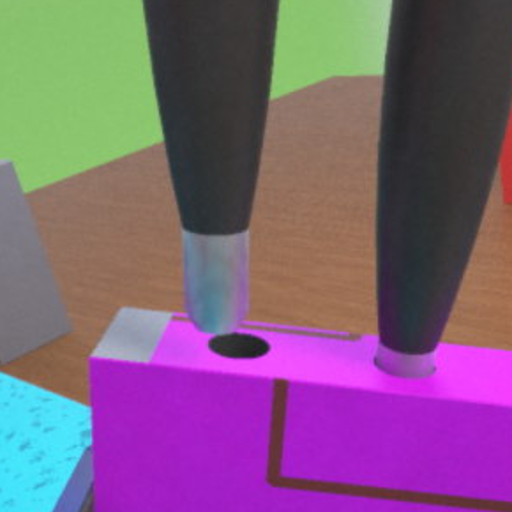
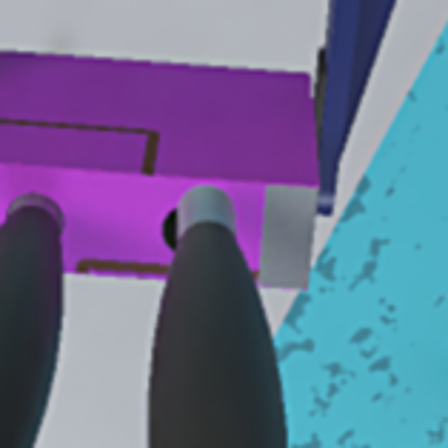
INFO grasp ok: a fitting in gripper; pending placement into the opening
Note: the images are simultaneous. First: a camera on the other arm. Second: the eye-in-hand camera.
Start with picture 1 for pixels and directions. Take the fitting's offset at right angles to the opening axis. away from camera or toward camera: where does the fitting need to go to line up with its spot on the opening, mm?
away from camera, 5.9 mm
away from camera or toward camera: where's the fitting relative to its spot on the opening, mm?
toward camera, 5.9 mm
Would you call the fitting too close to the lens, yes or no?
Yes
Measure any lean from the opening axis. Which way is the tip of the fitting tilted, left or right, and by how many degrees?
Right, 3 degrees
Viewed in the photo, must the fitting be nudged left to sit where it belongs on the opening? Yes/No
No
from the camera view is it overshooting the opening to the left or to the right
to the left
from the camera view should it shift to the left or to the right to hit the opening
to the right
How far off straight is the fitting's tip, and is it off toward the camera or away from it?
2°, toward the camera
